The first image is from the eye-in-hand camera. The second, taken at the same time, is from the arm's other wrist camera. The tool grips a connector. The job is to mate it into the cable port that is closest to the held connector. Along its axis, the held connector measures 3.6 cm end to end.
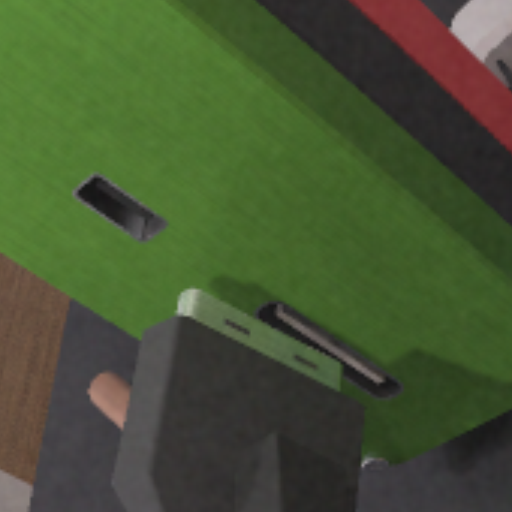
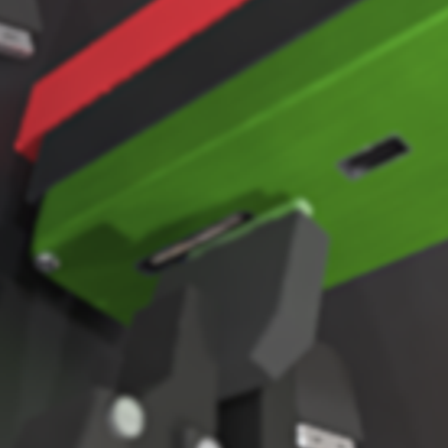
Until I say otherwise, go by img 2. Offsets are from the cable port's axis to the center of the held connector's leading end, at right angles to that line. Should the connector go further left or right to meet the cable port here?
left
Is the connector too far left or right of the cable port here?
right
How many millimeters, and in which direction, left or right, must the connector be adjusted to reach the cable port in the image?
11 mm, left
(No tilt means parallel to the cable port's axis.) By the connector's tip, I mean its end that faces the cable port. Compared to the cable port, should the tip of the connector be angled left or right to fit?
Left.
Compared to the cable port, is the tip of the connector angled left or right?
Right.
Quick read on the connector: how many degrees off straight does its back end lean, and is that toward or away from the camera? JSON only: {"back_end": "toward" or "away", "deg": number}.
{"back_end": "toward", "deg": 7}
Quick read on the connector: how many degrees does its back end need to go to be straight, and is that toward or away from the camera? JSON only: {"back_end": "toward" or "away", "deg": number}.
{"back_end": "away", "deg": 7}
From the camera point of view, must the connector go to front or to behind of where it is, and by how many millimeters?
To behind, 10 mm
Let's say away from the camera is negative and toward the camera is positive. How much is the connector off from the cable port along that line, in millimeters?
+10 mm
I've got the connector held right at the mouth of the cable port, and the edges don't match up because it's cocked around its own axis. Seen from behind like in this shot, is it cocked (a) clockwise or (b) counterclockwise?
b
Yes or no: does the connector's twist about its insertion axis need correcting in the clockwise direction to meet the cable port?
Yes
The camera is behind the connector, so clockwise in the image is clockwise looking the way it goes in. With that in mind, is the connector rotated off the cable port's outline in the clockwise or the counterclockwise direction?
It's rotated off in the counterclockwise direction.
